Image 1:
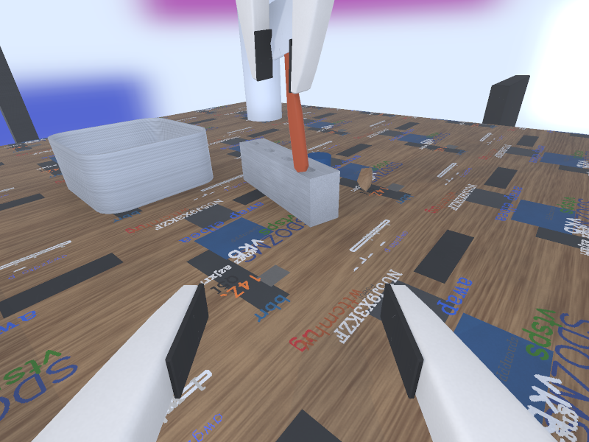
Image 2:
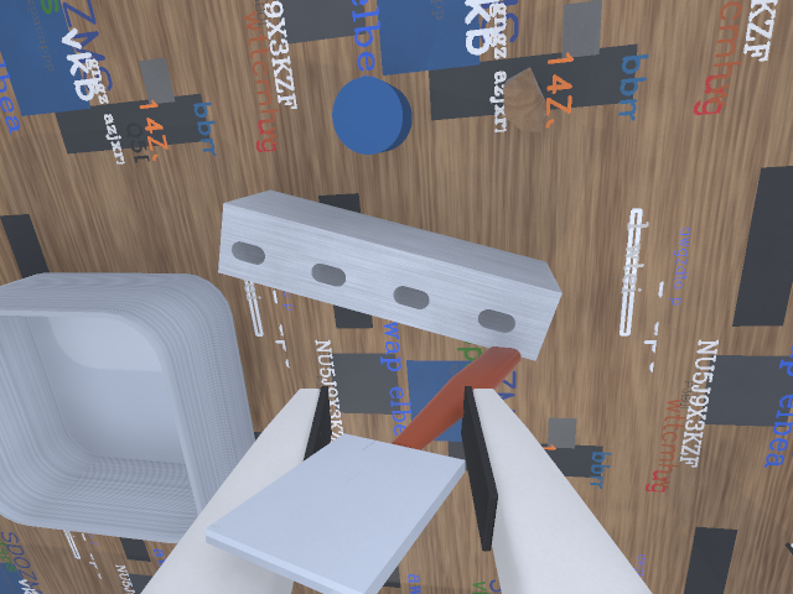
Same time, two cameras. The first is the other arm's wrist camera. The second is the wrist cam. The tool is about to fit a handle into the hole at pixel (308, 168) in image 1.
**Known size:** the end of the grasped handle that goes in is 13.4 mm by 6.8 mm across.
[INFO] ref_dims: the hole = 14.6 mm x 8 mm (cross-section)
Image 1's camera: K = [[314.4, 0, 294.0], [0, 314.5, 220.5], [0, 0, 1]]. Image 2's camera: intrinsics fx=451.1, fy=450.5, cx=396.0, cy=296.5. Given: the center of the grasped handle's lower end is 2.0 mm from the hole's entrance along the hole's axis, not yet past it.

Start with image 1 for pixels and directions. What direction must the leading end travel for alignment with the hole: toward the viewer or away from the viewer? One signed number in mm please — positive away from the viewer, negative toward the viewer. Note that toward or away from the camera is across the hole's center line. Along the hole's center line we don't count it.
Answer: 12

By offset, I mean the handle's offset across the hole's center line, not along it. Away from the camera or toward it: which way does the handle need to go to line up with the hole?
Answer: away

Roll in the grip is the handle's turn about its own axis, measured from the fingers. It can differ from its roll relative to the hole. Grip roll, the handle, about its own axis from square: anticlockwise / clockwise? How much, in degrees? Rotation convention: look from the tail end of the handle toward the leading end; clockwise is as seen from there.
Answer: 2° anticlockwise

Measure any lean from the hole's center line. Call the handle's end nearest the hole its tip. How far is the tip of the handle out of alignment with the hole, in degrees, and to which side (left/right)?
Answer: 6 degrees, right

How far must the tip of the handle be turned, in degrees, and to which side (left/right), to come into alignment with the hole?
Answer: 6 degrees, left

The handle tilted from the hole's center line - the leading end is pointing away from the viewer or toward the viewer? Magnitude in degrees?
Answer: 21° toward

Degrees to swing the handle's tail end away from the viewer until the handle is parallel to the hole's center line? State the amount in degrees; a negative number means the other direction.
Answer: -21

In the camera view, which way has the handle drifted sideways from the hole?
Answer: To the left

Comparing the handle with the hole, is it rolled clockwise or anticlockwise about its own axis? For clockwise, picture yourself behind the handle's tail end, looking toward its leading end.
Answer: Anticlockwise

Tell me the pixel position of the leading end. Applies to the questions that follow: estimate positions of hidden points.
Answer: (302, 171)

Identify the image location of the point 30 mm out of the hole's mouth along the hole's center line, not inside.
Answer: (308, 132)

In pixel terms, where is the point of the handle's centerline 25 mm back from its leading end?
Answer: (298, 140)

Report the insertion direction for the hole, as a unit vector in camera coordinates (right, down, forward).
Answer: [0.03, 0.88, 0.48]

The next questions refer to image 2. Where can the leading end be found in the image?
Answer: (506, 353)

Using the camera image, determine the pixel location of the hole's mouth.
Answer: (496, 321)

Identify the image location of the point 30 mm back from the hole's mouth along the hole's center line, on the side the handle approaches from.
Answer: (499, 356)

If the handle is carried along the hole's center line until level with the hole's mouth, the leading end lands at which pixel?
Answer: (506, 351)

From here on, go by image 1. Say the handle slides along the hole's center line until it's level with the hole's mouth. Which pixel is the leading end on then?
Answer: (302, 174)

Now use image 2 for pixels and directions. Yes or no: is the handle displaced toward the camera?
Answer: No

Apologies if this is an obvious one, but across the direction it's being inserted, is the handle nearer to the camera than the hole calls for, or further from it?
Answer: further
